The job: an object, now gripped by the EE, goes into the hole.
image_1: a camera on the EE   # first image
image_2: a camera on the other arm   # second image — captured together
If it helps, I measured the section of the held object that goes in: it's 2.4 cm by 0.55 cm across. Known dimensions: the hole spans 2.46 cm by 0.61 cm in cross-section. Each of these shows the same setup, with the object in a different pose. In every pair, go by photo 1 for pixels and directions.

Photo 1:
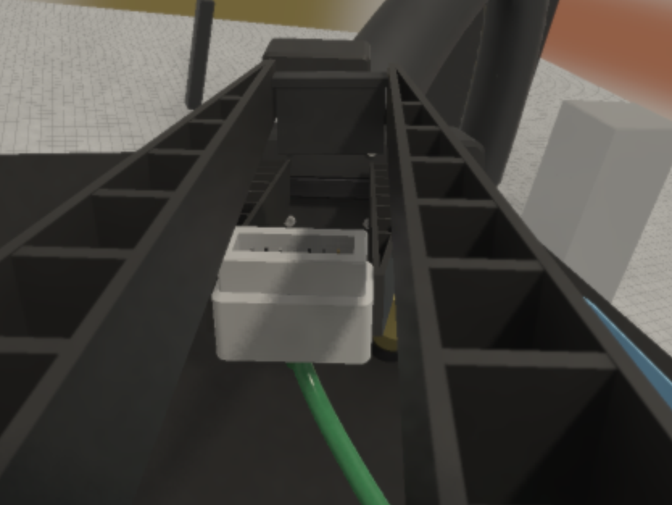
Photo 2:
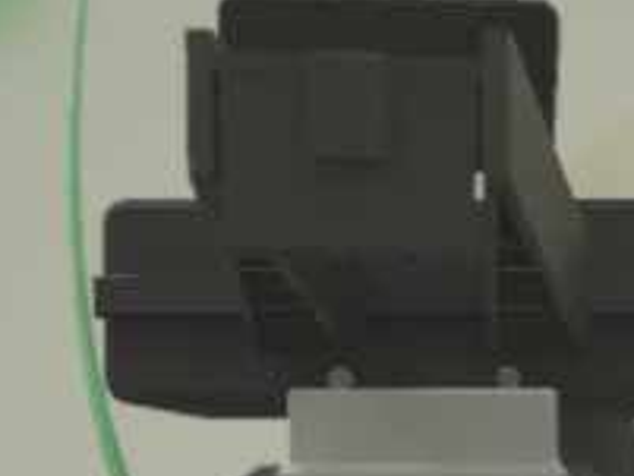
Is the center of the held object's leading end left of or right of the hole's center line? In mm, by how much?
8.0 mm right

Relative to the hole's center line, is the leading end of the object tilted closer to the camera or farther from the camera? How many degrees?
5.4° closer

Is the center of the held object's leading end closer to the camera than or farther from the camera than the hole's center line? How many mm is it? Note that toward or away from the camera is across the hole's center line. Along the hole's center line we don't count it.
19.5 mm farther

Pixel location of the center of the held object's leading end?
(331, 150)

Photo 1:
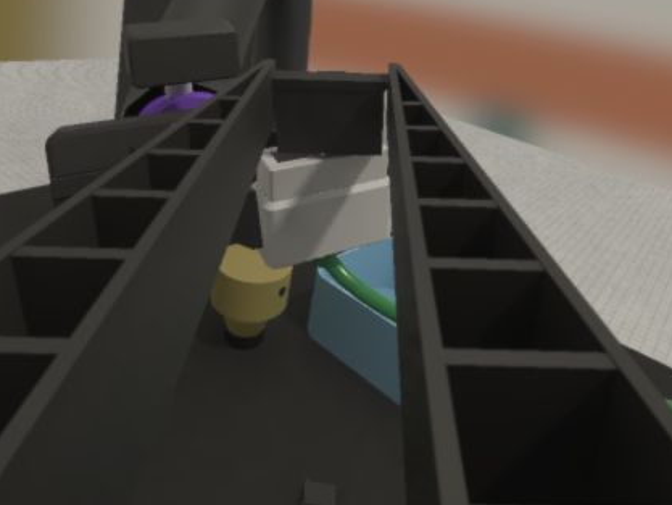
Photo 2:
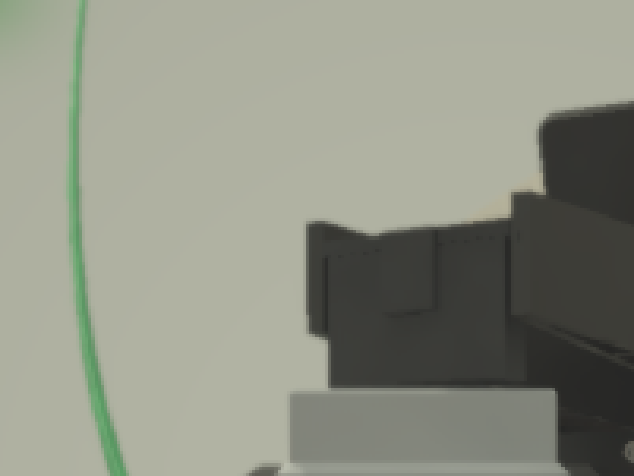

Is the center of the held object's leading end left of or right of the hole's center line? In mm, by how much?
1.7 mm right

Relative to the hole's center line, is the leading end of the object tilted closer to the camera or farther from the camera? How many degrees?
0.0°

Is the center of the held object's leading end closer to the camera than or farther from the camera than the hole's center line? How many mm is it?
3.3 mm closer

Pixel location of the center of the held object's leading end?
(330, 149)

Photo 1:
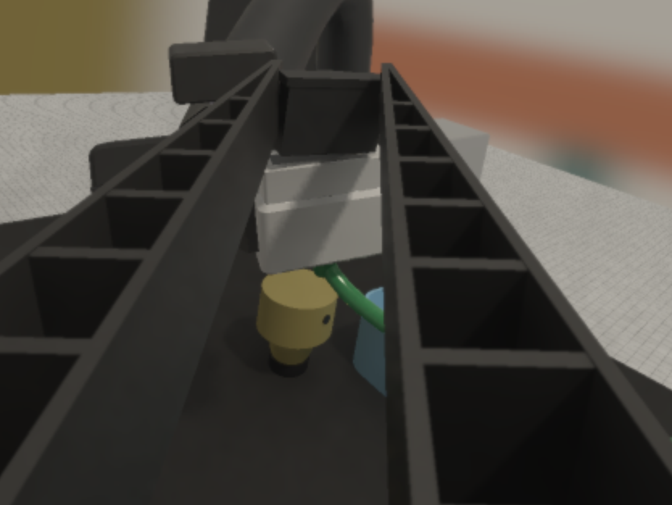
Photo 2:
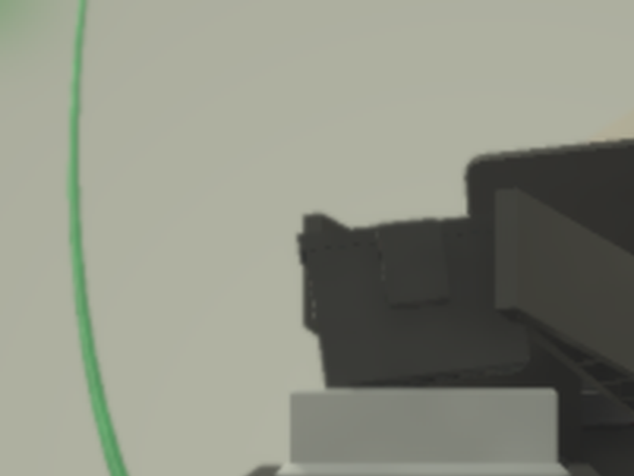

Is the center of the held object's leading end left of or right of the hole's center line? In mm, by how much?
0.7 mm right

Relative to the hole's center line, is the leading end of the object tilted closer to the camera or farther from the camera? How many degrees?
0.1° closer

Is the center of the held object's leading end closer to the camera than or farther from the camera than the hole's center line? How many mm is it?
2.7 mm closer

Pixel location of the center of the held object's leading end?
(325, 150)
